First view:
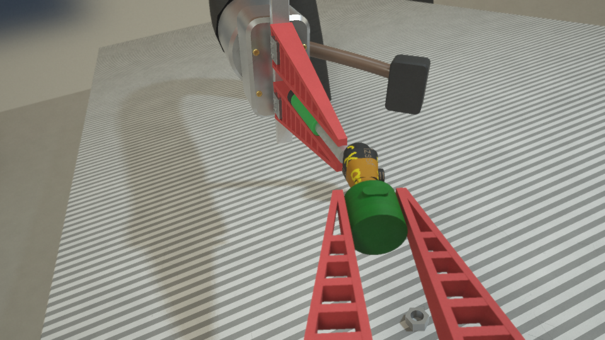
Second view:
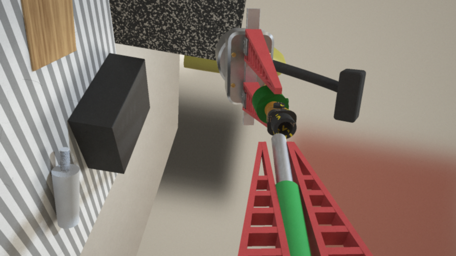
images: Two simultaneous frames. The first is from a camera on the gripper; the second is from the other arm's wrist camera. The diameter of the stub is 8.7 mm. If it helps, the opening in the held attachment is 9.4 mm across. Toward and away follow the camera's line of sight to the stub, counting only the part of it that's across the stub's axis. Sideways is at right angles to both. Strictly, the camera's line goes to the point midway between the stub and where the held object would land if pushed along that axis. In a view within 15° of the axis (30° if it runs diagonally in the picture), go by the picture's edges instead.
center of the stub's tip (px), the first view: (346, 156)
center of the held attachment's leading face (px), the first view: (357, 153)
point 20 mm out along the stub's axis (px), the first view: (362, 175)
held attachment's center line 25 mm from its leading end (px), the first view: (365, 184)
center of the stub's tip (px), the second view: (278, 138)
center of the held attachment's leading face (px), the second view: (285, 128)
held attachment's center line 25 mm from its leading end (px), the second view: (276, 114)
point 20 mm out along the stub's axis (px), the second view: (275, 119)
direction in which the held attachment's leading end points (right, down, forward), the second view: [0.08, 0.40, -0.91]
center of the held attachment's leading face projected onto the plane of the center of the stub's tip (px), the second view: (286, 134)
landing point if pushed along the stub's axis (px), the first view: (352, 148)
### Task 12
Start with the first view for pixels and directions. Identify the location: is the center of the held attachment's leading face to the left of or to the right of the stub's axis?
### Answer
right
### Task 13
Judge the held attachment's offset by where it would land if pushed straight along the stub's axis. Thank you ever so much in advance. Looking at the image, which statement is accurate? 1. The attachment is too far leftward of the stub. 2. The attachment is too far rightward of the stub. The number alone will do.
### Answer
2
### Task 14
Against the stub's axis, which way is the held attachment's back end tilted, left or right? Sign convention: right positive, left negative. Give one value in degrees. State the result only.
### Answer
-16
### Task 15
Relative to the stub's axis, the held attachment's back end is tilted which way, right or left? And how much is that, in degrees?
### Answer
left, 16°
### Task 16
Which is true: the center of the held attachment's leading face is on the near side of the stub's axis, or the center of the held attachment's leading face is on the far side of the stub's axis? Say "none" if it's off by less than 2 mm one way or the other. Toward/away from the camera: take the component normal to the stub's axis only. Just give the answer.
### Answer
none
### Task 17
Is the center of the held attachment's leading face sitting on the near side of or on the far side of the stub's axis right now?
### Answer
near side
